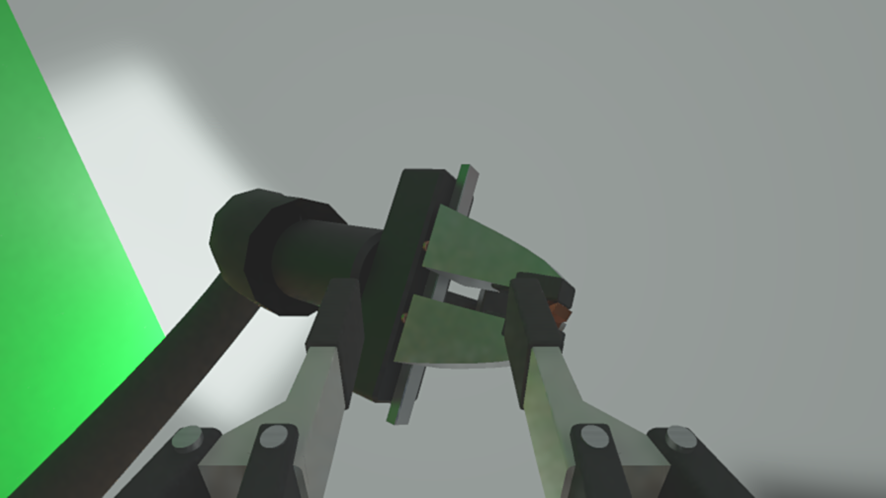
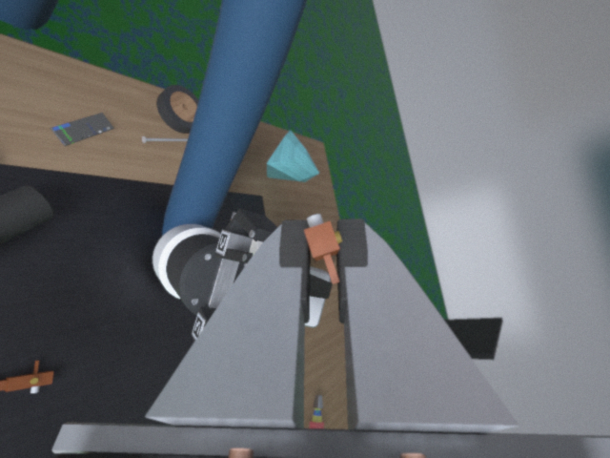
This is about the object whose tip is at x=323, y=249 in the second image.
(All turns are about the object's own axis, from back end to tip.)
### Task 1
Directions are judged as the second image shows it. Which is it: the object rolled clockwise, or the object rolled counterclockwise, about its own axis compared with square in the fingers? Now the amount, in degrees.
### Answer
18 degrees counterclockwise
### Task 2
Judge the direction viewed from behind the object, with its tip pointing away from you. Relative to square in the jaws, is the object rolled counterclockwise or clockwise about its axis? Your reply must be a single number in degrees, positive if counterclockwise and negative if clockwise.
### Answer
18
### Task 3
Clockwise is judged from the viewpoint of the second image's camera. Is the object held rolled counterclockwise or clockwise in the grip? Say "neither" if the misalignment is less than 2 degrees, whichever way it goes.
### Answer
counterclockwise
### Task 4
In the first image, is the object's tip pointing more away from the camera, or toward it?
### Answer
toward
